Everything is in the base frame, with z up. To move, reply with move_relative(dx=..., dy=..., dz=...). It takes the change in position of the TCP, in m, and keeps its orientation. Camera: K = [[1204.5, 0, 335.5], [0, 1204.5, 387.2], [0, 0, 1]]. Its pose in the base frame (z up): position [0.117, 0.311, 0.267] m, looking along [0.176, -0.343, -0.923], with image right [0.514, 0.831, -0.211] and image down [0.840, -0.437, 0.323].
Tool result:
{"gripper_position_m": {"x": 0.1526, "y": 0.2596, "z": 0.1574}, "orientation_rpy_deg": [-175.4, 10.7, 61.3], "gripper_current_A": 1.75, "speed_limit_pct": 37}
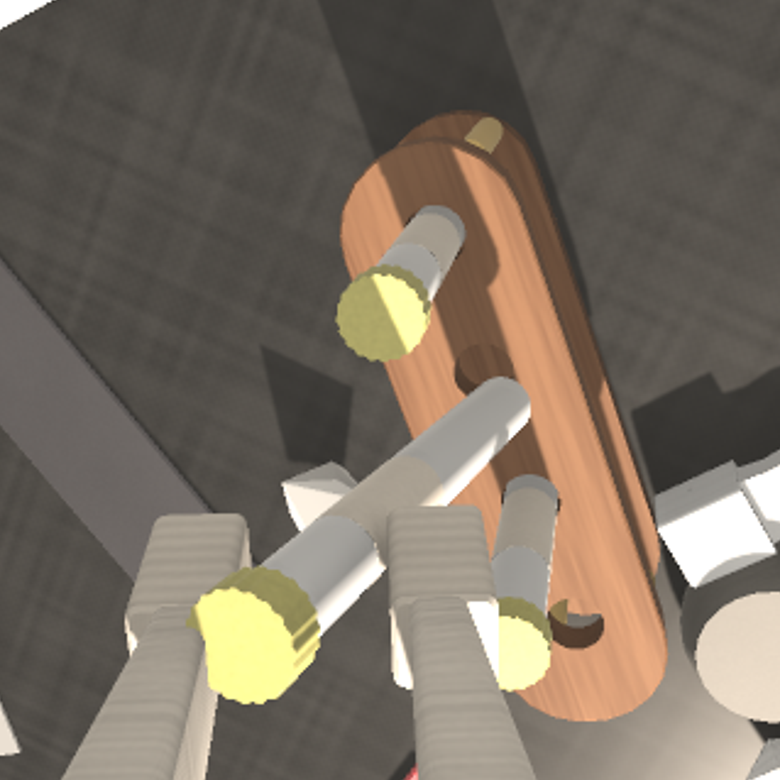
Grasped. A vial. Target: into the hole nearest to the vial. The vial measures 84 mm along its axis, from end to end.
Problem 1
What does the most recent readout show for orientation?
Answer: [-175.4, 10.7, 61.3]

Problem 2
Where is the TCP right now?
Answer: {"x": 0.1526, "y": 0.2596, "z": 0.1574}
